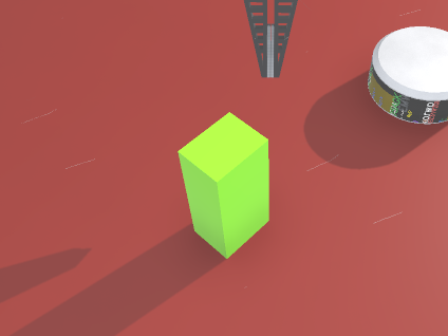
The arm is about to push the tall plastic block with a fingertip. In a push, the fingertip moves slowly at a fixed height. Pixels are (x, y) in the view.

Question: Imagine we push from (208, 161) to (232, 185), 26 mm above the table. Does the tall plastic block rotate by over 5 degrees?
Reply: Yes
